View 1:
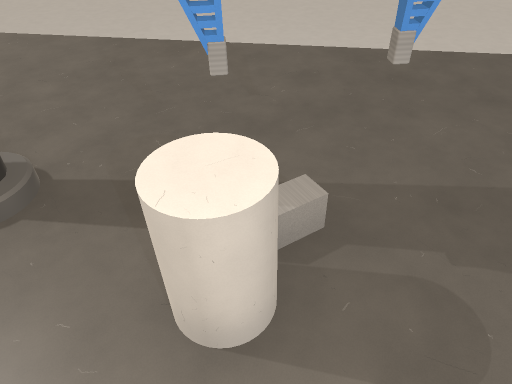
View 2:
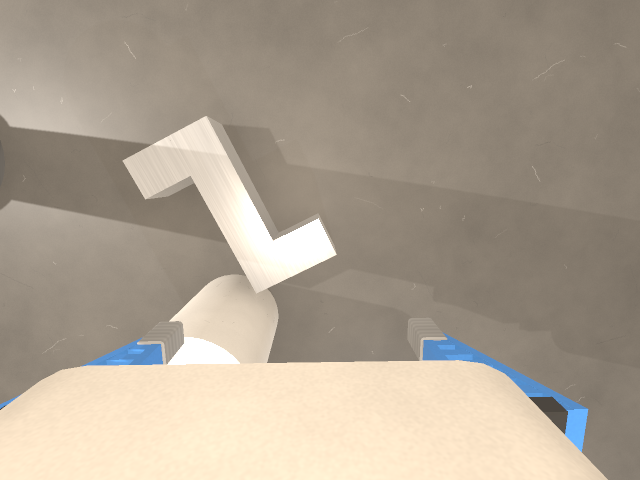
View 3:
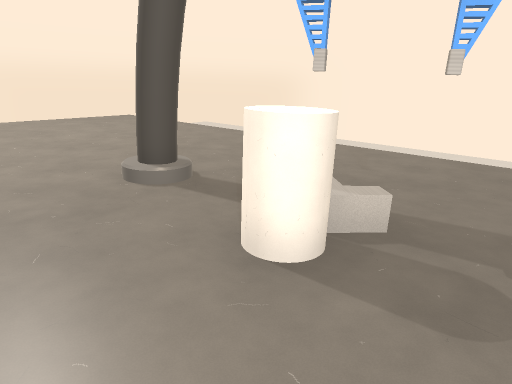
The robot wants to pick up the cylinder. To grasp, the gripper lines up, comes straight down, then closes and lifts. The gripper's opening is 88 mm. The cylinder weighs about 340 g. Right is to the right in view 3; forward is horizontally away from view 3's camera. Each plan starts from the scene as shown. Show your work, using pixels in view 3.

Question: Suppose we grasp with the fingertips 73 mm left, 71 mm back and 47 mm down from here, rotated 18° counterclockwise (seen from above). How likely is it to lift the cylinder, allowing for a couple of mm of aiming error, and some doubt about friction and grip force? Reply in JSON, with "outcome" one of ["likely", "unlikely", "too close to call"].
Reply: Open fingertips: [220, 143] and [363, 149]
Their height above the table: 86 mm
Way in: clear.
Between the pads: nothing. They close 7 mm to the side of it.
Answer: {"outcome": "unlikely"}

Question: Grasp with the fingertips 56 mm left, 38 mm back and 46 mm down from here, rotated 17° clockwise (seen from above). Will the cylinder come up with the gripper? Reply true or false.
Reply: Open fingertips: [261, 130] and [373, 145]
Their height above the table: 87 mm
Way in: a finger hits the cylinder at [250, 106].
Answer: false

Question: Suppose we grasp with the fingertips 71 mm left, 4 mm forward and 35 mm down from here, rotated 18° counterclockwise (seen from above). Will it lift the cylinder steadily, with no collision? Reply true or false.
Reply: Open fingertips: [233, 113] and [341, 117]
Their height above the table: 98 mm
Way in: clear.
The fingers overlap it by 7 mm from their tips.
They meet a corner or a slope.
That's too steep for friction to hold.
Answer: false
